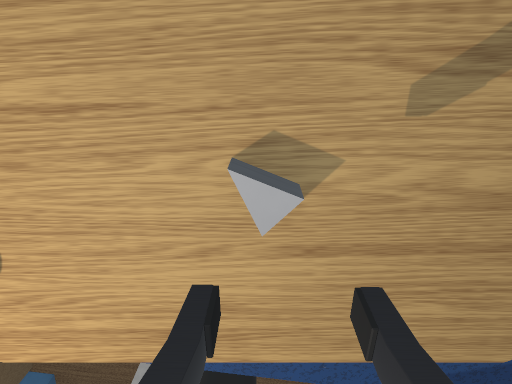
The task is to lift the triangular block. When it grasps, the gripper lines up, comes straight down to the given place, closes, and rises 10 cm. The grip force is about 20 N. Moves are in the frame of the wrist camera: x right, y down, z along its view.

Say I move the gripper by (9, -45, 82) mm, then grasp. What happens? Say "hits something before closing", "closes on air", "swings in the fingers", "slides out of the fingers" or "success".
hits something before closing
